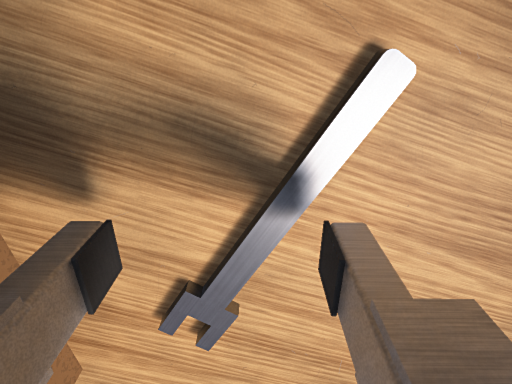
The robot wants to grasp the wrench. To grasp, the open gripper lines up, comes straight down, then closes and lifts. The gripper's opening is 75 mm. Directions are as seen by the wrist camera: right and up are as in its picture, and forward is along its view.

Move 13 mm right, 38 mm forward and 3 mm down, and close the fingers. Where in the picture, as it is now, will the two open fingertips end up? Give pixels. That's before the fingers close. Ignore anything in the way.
[179, 237] and [330, 237]

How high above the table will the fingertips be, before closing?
3 mm

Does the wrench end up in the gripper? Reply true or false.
true

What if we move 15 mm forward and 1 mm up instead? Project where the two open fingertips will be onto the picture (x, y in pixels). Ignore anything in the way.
[134, 234] and [312, 235]

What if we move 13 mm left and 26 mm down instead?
[83, 315] and [285, 316]
